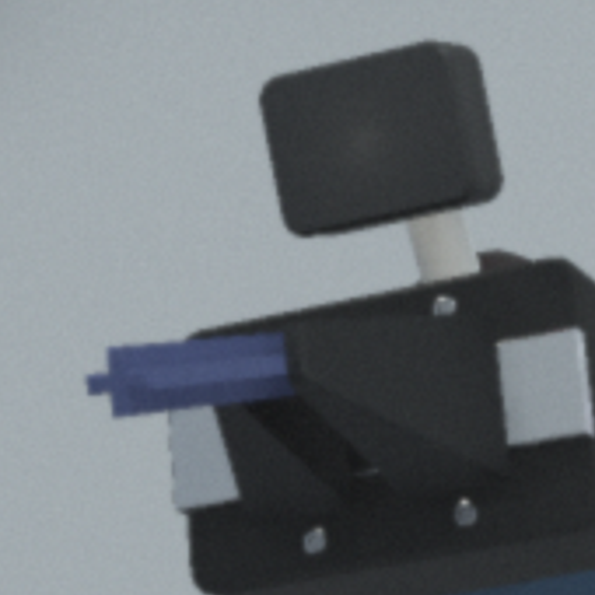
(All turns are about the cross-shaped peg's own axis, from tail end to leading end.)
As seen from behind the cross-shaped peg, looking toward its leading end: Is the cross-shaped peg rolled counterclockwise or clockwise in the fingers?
counterclockwise
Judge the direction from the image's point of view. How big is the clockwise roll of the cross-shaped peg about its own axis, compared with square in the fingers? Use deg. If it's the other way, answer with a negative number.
5
